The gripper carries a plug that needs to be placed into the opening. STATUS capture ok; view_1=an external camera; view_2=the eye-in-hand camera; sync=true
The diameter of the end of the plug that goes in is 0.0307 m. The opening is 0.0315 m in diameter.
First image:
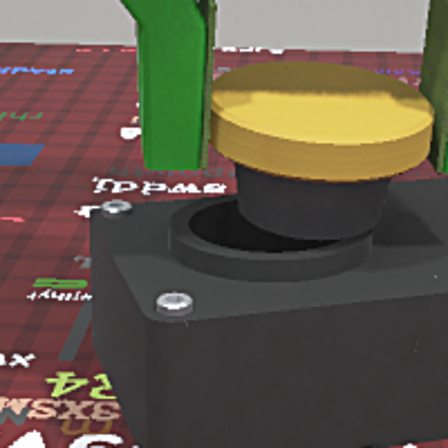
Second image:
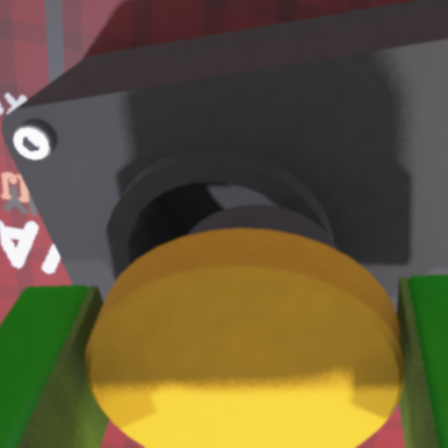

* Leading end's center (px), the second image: x=260, y=269
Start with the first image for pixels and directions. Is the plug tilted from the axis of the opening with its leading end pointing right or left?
Left
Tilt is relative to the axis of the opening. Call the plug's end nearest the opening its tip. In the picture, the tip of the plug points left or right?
left
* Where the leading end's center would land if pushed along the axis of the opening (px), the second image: x=262, y=260
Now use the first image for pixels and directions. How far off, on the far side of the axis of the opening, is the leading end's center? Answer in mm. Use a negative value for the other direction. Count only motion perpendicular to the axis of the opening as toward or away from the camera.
1.5
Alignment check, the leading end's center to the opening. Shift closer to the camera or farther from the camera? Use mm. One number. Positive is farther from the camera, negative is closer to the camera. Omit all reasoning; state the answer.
-1.5
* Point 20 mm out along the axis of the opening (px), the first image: x=271, y=123
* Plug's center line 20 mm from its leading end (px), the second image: x=249, y=369
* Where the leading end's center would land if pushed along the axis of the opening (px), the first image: x=308, y=221
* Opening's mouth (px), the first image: x=270, y=223
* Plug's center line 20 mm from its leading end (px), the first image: x=318, y=112
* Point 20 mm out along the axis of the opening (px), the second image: x=191, y=347
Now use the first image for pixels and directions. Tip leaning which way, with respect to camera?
Away from the camera.
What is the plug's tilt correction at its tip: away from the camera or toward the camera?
The tip needs 5° toward the camera.
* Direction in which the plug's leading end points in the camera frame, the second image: [-0.02, -0.55, 0.84]
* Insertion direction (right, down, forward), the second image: [0.03, -0.46, 0.89]
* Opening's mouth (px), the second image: x=219, y=261
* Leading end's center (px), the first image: x=308, y=209
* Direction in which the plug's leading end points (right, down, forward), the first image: [-0.07, 0.92, 0.39]
